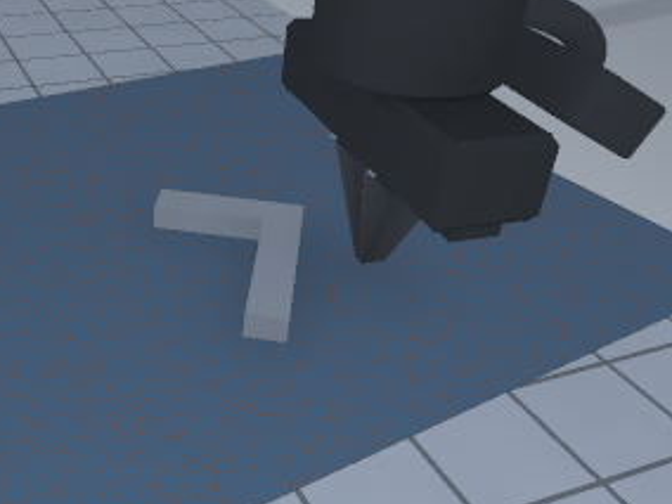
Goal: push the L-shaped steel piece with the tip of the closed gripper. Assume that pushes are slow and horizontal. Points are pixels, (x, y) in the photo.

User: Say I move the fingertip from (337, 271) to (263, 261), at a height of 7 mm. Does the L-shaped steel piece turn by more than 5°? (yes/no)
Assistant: yes
